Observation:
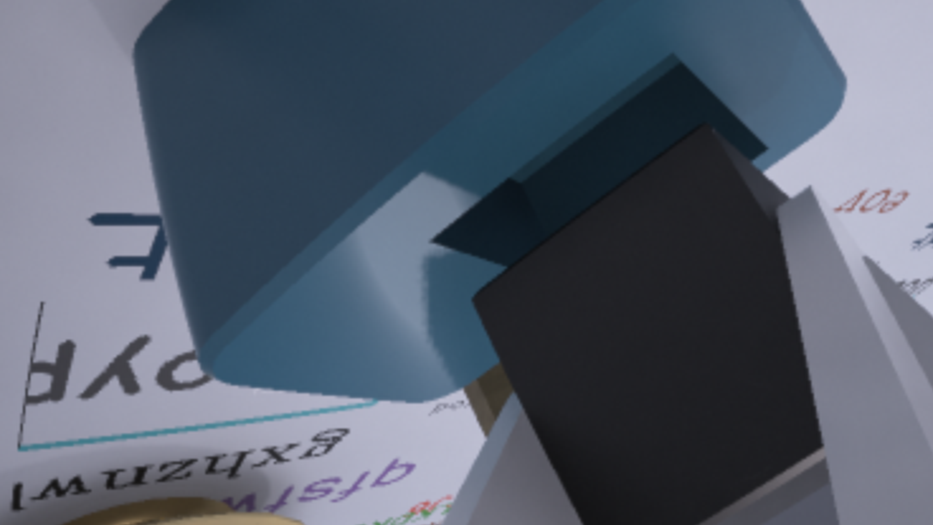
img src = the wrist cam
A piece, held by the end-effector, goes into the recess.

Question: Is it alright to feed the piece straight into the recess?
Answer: Yes. It's lined up and straight, so push it straight in.
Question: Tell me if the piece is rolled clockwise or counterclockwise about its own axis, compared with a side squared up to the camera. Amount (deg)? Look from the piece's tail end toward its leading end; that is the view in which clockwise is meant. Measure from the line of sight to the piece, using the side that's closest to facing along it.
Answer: Counterclockwise, 15°
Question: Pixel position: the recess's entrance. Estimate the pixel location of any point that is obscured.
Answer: x=614, y=189
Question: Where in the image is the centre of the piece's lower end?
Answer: x=643, y=239
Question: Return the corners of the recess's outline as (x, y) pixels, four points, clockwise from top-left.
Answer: x=428, y=241, x=672, y=52, x=769, y=148, x=574, y=288
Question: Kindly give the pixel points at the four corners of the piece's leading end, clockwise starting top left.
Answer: x=477, y=290, x=699, y=124, x=782, y=196, x=603, y=323
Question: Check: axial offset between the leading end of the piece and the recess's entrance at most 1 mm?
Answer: No
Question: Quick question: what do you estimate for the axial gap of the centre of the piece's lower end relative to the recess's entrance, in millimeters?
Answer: 6.5 mm
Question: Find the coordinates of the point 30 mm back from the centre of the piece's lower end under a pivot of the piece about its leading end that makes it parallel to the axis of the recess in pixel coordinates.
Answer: x=789, y=488
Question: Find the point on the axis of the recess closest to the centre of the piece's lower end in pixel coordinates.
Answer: x=641, y=238
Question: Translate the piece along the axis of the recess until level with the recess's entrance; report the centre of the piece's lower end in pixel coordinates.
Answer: x=616, y=191
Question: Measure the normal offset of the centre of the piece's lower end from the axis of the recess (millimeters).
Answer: 0.5 mm
